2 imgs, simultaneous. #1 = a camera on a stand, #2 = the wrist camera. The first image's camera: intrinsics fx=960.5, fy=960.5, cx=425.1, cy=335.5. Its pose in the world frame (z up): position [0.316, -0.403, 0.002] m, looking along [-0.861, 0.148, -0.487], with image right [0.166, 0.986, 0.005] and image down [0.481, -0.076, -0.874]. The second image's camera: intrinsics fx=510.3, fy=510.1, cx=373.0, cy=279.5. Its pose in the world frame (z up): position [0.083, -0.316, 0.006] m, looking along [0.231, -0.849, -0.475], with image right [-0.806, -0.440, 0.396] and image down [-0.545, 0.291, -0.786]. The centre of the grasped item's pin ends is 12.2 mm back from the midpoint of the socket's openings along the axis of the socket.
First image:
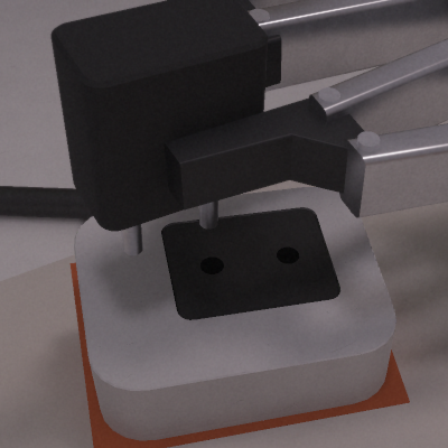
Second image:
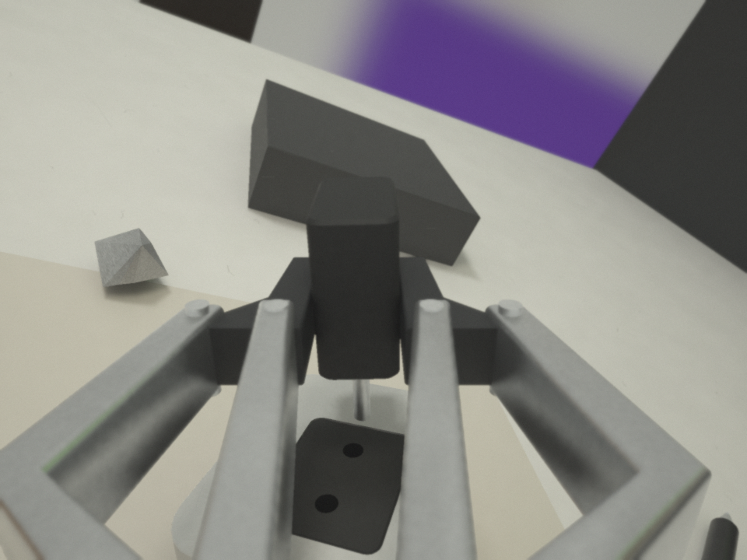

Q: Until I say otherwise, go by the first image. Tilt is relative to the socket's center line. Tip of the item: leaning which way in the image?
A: Left
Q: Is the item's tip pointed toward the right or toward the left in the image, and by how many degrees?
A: Toward the left, 2.0°
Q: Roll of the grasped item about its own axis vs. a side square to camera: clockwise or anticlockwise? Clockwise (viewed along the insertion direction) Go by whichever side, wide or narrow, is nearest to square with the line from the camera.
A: anticlockwise
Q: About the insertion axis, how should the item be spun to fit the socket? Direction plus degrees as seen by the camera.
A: CW 17.4°
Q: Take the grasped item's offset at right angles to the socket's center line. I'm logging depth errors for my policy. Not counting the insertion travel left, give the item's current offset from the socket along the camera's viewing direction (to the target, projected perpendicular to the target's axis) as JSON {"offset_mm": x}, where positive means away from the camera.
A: {"offset_mm": -2.6}
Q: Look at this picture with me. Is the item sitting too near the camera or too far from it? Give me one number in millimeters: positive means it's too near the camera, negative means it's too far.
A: +2.6 mm
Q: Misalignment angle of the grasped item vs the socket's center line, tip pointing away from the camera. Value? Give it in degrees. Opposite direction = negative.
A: 0.7
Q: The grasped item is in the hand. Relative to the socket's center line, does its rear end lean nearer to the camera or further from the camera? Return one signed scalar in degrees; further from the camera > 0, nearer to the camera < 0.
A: -0.7
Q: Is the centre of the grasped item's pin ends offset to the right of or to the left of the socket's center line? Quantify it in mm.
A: left, 18.3 mm
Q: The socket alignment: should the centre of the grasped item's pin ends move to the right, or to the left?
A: right
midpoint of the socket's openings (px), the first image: (250, 260)
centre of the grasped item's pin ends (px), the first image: (171, 236)
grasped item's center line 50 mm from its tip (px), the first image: (163, 61)
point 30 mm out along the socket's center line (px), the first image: (250, 171)
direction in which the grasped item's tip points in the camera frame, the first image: [-0.18, 0.60, 0.78]
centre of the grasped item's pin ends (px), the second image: (363, 394)
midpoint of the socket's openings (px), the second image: (340, 475)
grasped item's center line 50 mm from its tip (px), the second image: (355, 222)
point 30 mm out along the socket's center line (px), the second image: (337, 376)
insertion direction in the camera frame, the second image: [0.00, 0.92, 0.40]
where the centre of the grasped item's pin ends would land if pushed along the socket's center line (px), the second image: (363, 429)
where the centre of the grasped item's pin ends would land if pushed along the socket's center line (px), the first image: (174, 270)
